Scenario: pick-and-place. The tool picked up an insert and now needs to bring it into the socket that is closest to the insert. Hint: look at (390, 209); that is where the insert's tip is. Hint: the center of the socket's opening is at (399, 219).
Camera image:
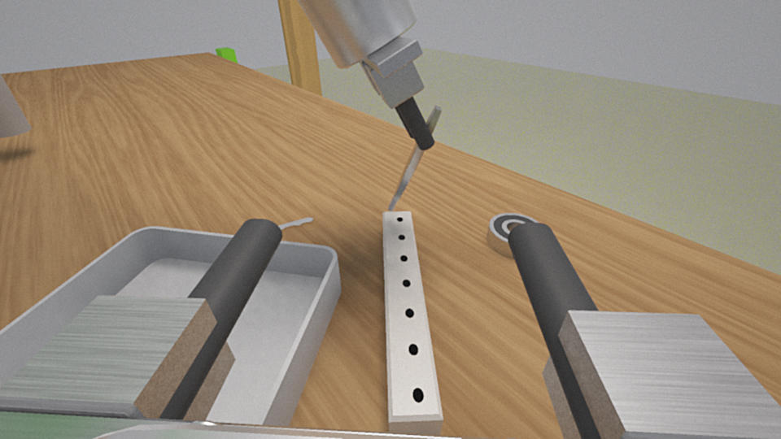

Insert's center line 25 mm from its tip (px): (402, 183)
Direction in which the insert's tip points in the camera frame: [-0.35, 0.72, 0.60]
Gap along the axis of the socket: 10.2 mm
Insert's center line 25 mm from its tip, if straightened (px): (390, 179)
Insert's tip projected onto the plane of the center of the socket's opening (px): (390, 220)

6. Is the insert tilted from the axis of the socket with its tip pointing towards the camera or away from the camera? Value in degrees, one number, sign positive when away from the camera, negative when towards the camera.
4

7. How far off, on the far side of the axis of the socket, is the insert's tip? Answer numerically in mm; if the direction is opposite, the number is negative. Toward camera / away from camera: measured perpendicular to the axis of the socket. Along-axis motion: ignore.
-1.1

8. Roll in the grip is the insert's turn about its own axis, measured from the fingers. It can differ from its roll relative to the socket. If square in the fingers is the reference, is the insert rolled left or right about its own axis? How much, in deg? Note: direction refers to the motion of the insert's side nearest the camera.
Unclear from this view: probably between 31° left and 21° right. I'd look again from closer, or from another side.

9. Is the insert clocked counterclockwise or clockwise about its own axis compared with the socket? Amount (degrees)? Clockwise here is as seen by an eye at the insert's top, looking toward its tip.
Can't tell exactly from this view: somewhere between 48° clockwise and 5° counterclockwise. I'd look again from closer, or from another side.

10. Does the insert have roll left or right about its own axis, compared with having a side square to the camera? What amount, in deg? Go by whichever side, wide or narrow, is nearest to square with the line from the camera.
Unclear from this view: probably between 29° left and 23° right. A closer look or another angle would help.
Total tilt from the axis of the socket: 21°
